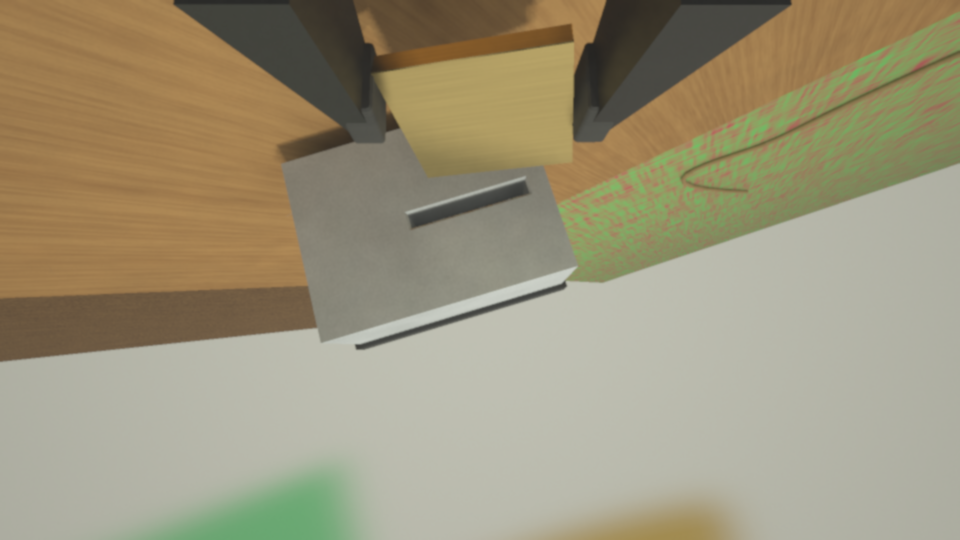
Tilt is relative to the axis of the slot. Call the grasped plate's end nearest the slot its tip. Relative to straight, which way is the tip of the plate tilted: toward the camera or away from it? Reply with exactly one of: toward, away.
toward

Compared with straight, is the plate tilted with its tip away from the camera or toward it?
It's tilted with its tip toward the camera.

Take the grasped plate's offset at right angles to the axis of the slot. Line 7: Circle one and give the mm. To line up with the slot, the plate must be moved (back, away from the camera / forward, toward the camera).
Forward, toward the camera, 2.8 mm

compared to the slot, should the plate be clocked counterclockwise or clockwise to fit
counterclockwise

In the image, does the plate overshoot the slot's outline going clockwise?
Yes.

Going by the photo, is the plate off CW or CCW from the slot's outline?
It's off 15° CW.

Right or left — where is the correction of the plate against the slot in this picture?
Left

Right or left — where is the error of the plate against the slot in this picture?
Right

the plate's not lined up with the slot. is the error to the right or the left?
to the right

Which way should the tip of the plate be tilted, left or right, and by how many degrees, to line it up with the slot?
Left, 7 degrees

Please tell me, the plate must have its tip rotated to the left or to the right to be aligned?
To the left.
